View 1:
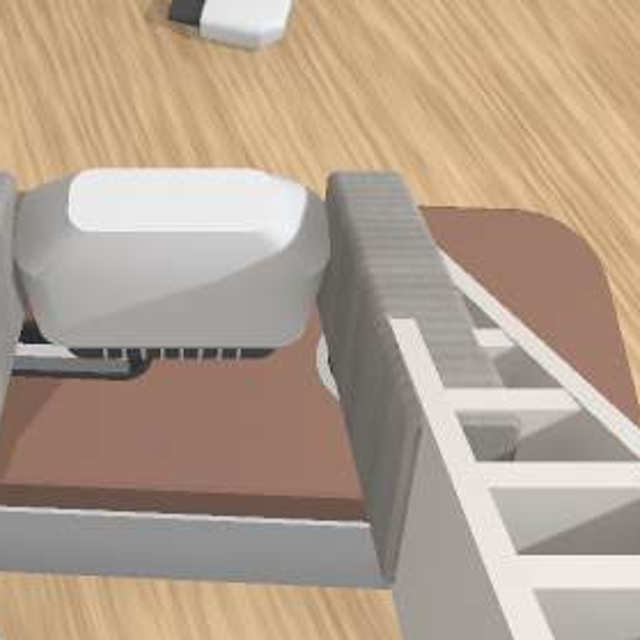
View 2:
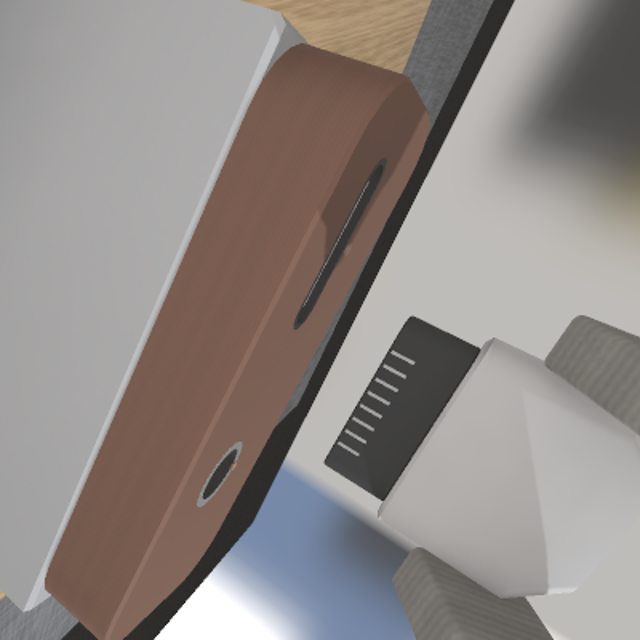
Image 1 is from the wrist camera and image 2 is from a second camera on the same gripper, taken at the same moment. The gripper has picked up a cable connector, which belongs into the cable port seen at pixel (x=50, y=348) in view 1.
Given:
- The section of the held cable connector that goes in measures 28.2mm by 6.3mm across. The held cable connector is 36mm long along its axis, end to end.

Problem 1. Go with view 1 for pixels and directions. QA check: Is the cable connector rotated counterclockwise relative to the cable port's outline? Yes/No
Yes
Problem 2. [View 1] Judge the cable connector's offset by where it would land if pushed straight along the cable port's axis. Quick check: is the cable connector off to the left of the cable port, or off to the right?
It's off to the right.
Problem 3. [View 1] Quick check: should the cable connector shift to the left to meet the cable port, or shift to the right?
It should shift to the left.
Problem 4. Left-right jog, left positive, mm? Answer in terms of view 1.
16.9 mm
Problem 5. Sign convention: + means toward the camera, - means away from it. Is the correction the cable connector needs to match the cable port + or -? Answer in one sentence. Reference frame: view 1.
The correction is -.
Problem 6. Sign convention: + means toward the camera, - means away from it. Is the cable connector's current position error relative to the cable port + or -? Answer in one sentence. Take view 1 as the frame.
The error is +.
